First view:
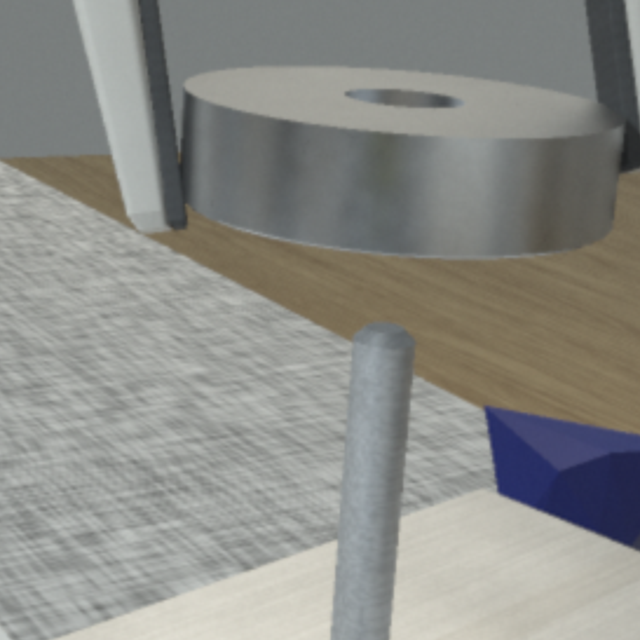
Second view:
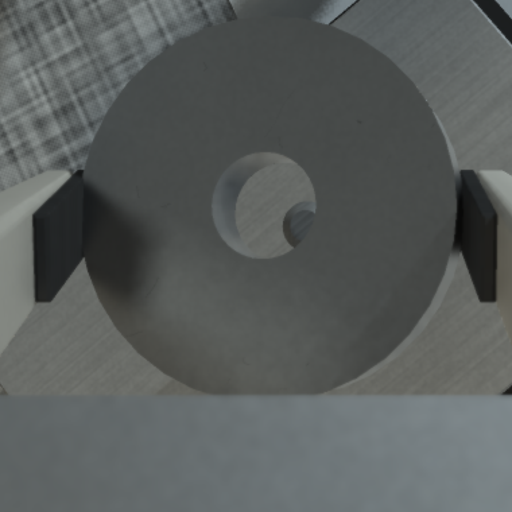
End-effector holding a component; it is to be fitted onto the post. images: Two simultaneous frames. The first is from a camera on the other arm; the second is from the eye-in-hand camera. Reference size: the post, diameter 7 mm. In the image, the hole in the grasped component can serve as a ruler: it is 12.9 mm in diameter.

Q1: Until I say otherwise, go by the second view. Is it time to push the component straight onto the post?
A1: Yes. It's lined up and straight, so push it straight on.
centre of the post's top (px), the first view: (385, 327)
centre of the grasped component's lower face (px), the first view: (396, 205)
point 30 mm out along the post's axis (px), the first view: (407, 55)
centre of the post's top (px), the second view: (305, 225)
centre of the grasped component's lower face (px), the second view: (283, 212)
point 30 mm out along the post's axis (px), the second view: (254, 208)
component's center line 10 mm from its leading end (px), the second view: (266, 206)
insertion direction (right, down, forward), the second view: [0.18, 0.16, 0.97]
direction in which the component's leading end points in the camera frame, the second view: [0.17, 0.16, 0.97]
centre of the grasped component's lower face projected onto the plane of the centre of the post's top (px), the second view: (305, 220)
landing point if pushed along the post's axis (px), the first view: (386, 329)
